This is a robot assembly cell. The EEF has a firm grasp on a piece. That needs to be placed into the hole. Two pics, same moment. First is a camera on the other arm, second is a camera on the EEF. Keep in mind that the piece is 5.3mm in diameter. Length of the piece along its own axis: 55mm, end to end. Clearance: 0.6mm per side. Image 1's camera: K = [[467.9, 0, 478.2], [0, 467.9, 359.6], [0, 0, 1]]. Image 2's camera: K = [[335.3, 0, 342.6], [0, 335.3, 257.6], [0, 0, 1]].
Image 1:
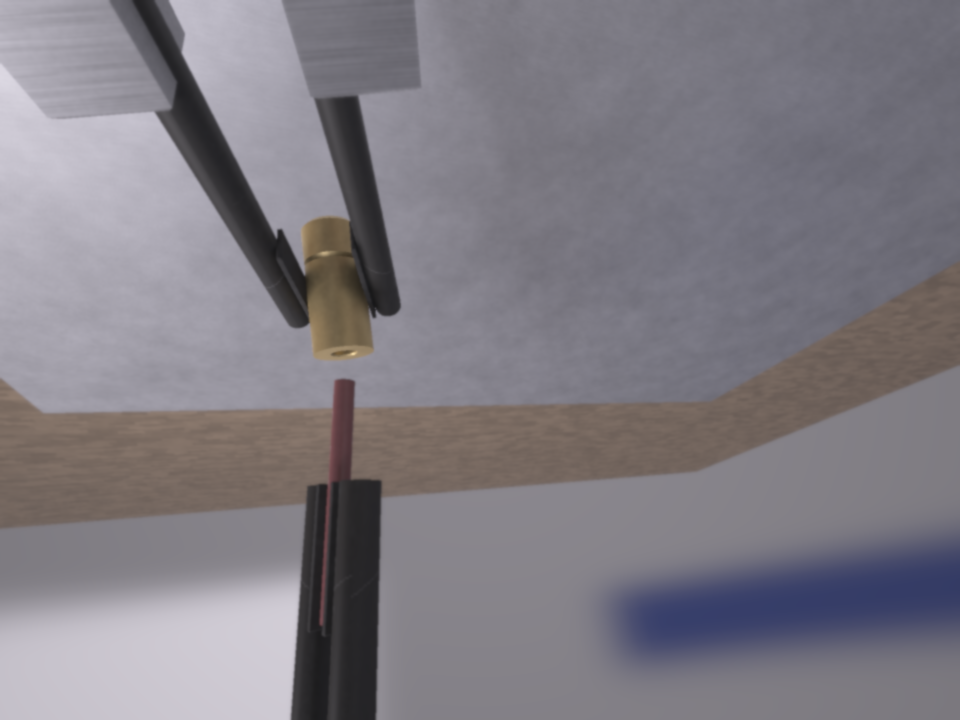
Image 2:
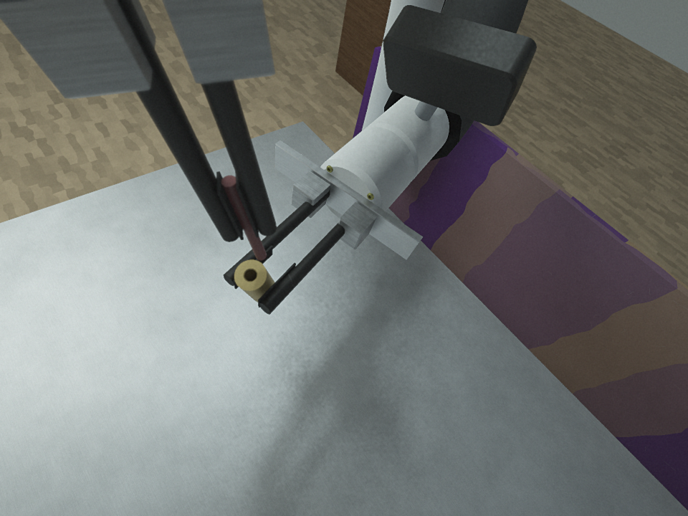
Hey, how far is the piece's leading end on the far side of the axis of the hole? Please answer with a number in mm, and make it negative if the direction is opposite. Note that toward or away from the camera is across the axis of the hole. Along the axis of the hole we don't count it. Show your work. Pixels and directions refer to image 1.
Image 1: tip at (344, 381), hole at (344, 353)
Image 2: tip at (261, 255), hole at (250, 275)
Let g be the gap along the axis, d the offset away from image 1's camera, and s the offset to the right in image 1
s ≈ -0.7 mm
In image 1 it looks 7.2 mm out along the axis: 0.97 g + 0.23 d = 7.2
In image 2 it looks 10.1 mm across the axis (right is positive): -1.0 d = 10.1
Solving: g = 9.8 mm, d = -10.1 mm
Answer: -10.1

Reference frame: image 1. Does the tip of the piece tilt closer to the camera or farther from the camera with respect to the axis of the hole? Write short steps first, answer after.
If it were straight, the piece would be seen about 80° from end-on
It's seen about 74° from end-on
Its rear end leans 80 - 74 = 6° closer to the camera, so its tip points farther from the camera
Answer: farther
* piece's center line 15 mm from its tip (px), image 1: (341, 439)
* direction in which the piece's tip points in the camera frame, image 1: [-0.04, -0.95, 0.32]
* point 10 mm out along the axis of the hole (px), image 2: (245, 269)
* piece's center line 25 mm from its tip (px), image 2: (249, 228)
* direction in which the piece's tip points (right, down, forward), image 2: [-0.01, 0.47, 0.88]
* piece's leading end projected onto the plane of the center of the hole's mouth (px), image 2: (264, 261)
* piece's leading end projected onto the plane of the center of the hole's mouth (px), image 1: (340, 344)
